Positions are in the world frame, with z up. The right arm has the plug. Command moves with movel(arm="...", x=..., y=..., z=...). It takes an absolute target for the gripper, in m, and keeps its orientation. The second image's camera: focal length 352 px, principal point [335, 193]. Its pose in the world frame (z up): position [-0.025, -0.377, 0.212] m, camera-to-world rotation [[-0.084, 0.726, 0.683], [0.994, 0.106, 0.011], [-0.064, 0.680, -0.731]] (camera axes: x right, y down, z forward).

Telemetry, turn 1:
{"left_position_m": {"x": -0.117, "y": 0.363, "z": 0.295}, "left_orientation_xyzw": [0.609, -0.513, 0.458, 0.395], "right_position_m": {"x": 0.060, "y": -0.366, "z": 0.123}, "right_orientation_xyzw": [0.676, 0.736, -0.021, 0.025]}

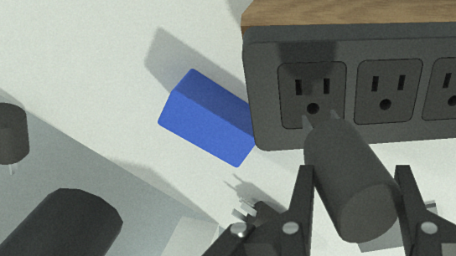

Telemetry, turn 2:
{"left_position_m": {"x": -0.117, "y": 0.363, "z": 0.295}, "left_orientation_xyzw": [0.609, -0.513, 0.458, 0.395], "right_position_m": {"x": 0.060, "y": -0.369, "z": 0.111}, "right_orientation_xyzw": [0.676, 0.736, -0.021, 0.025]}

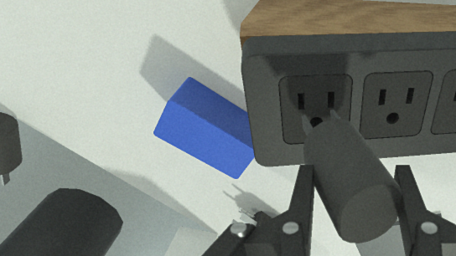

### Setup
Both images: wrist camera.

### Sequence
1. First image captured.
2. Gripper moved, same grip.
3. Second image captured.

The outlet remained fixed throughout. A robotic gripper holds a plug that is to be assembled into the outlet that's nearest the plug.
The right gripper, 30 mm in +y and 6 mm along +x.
movel(arm="right", x=0.066, y=-0.339, z=0.111)
